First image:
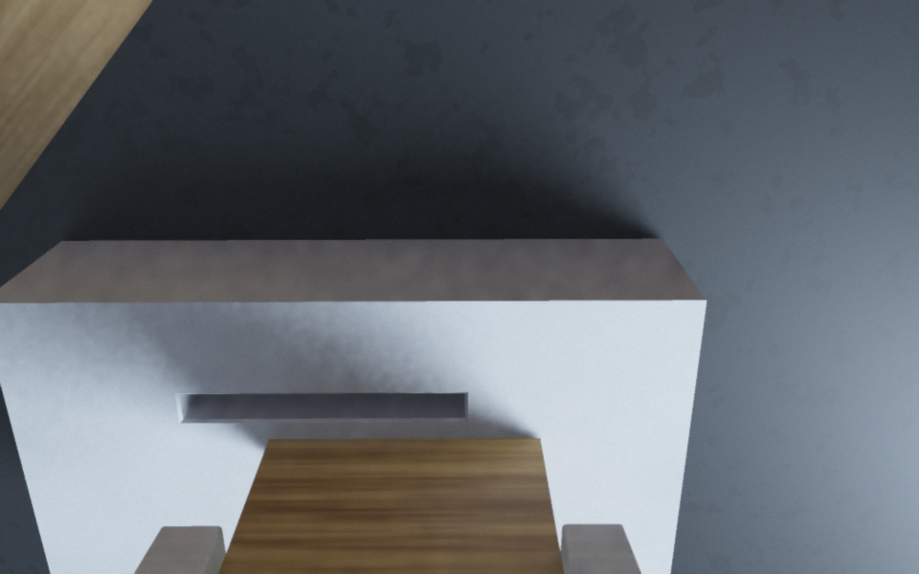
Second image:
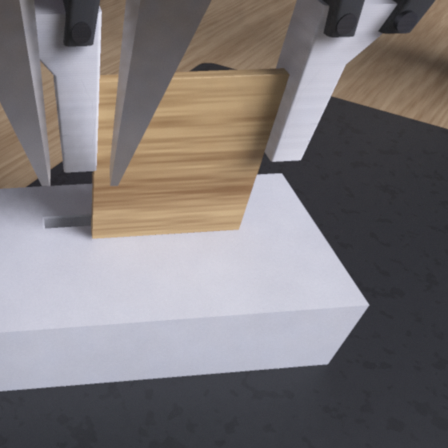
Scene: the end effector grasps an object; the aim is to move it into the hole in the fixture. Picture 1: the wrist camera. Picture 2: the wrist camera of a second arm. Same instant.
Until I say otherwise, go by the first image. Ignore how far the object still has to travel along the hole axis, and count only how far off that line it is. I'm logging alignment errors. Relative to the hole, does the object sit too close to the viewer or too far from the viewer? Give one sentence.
It sits too far from the viewer.

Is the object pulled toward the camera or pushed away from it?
pushed

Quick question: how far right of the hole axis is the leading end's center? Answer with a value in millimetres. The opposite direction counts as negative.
16.9

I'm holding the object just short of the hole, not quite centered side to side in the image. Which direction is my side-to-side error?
Rightward.

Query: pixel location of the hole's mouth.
(322, 407)

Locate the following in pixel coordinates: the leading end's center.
(405, 446)

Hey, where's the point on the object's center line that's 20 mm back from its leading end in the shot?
(398, 513)

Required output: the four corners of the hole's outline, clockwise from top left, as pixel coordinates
(178, 395), (465, 394), (465, 419), (182, 420)

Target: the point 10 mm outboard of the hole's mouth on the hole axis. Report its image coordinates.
(314, 437)

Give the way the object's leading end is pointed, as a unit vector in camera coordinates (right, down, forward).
[-0.01, -0.39, 0.92]

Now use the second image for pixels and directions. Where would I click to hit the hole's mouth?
(118, 218)

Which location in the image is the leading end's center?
(165, 231)

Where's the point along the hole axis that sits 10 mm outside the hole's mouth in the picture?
(120, 195)

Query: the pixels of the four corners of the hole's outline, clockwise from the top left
(44, 217), (189, 209), (192, 218), (44, 227)

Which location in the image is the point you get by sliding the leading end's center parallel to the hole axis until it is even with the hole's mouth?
(165, 231)

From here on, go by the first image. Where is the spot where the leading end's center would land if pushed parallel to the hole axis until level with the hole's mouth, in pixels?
(405, 446)

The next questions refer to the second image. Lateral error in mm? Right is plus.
17.2 mm

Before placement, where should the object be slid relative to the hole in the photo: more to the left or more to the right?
It should be slid more to the left.
